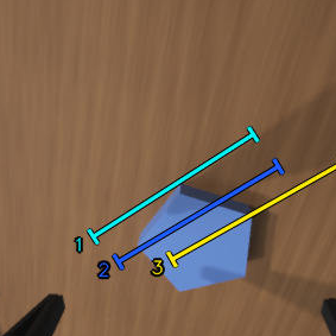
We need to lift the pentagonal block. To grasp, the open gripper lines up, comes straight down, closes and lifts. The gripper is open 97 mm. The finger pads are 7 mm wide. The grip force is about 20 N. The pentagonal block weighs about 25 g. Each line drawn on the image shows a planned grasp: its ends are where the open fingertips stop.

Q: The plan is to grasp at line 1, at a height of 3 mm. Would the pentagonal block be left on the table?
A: Yes
